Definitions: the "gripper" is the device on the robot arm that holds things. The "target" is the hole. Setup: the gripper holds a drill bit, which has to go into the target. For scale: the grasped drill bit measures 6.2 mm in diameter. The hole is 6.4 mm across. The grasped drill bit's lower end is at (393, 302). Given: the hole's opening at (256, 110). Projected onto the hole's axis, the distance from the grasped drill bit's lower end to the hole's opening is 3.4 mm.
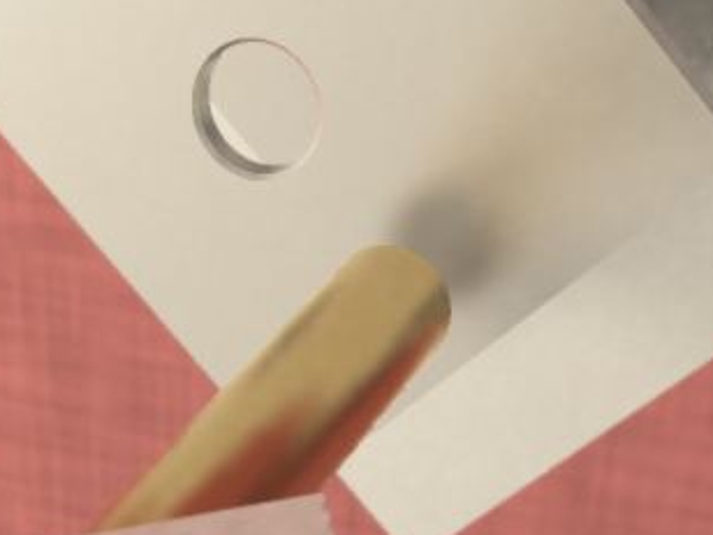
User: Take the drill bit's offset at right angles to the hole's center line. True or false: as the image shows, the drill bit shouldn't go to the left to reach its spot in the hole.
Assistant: False
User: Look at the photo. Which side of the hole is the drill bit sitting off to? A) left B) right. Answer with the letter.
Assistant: B
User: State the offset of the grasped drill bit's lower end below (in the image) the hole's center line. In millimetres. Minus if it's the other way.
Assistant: 7
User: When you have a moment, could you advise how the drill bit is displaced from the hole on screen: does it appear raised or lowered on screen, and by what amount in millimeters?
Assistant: Lowered, 7 mm
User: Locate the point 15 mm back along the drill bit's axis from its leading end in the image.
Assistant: (275, 435)
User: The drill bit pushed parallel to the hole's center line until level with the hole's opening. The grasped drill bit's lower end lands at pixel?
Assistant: (417, 276)
